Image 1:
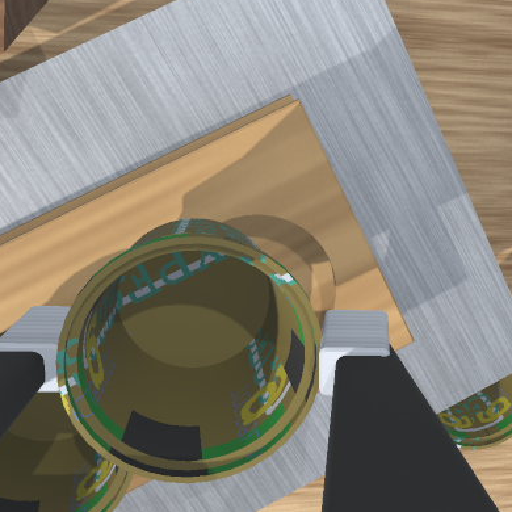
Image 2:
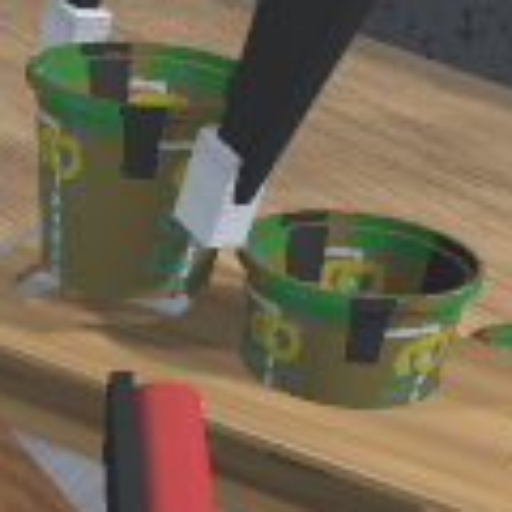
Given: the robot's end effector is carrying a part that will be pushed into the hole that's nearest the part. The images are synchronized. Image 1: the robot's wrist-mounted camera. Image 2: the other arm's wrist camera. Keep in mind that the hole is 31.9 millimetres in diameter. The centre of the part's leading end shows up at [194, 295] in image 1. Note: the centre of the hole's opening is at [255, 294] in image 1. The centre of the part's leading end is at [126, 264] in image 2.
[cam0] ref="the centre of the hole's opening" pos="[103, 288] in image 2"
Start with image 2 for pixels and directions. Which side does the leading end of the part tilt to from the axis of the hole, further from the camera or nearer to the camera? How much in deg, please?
1° further
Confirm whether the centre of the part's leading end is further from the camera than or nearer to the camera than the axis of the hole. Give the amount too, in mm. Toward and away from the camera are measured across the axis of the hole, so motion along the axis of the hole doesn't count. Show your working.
Image 2: leading end at [126, 264], hole at [103, 288]
Image 1: leading end at [194, 295], hole at [255, 294]
Let g be the gap along the axis, d the offset away from image 2's camera, and s the offset to the right in image 2
s ≈ 3.7 mm
In image 2 it looks 4.3 mm out along the axis: 0.92 g + 0.38 d = 4.3
In image 1 it looks -10.5 mm across the axis (right is positive): 0.67 d - 0.74 s = -10.5
Solving: g = 9.5 mm, d = -11.6 mm
=> 11.6 mm nearer
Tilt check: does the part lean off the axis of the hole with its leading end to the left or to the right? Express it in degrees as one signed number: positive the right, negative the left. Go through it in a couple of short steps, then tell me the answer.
Leading end at [126, 264]
30 mm back along its center line: [146, 85]
If it were straight, that would be at [143, 84]
The difference has a component of 2.3 px to the right
At about 6.42 px/mm, that's 2.3 / 6.42 = 0.4 mm
Its back end leans asin(0.4 / 30) = 1° that way, so its leading end points to the left
=> -1
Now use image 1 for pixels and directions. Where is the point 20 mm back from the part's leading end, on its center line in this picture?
[194, 334]
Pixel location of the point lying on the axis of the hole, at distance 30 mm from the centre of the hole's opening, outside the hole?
[271, 350]
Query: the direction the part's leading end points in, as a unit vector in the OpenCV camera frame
[-0.19, -0.21, 0.96]
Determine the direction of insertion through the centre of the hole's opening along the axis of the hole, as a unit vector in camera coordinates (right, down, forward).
[-0.21, -0.21, 0.95]
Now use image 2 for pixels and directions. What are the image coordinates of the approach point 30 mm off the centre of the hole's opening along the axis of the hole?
[117, 121]
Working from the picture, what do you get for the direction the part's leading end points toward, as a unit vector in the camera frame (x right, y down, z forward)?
[-0.06, 0.85, 0.53]
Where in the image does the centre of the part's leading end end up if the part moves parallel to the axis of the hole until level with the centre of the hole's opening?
[121, 315]
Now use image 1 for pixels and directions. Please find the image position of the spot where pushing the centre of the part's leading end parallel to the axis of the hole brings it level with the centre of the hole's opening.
[194, 280]
